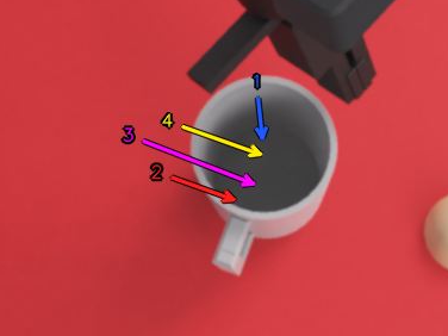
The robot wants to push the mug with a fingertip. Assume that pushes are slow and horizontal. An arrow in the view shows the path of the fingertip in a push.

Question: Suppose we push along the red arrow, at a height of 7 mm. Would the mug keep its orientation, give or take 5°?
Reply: No.
